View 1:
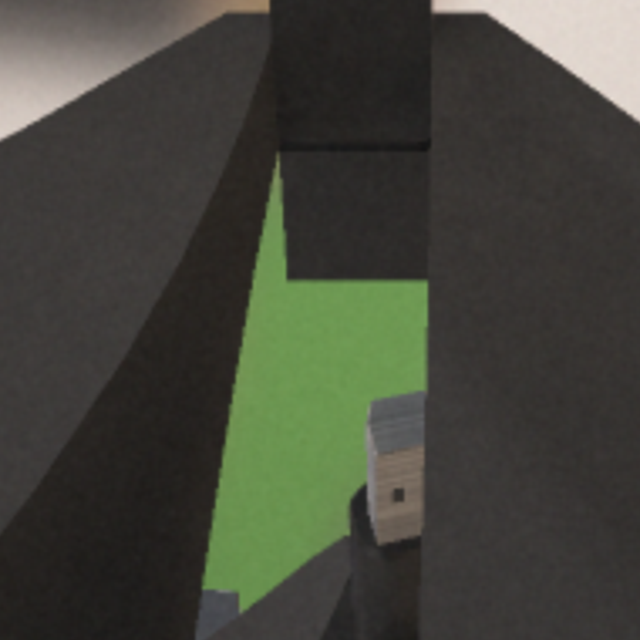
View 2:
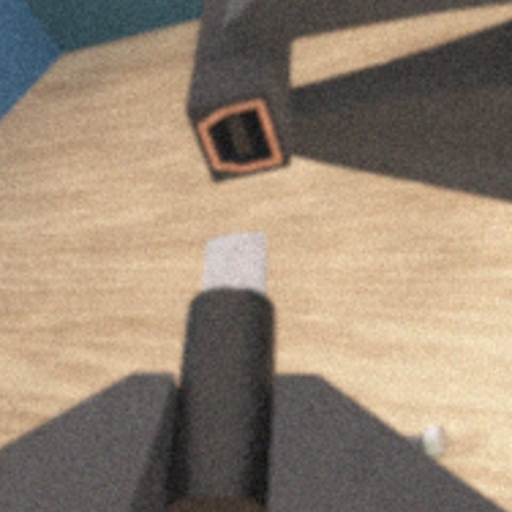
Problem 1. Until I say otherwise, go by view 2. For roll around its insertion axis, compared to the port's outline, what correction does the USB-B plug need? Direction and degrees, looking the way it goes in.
Counterclockwise 15°
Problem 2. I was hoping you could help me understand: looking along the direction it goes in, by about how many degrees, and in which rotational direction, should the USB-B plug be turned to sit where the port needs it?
15° counterclockwise
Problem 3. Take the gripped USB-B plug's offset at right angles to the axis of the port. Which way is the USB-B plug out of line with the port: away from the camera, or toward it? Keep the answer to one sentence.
It is out of line away from the camera.
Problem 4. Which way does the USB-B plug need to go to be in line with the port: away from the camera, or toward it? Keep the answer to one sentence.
It needs to go toward the camera.
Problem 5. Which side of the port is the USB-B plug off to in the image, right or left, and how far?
Right, 1 mm
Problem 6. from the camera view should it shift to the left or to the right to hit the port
to the left
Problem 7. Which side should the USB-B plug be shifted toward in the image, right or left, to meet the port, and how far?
Left, 1 mm
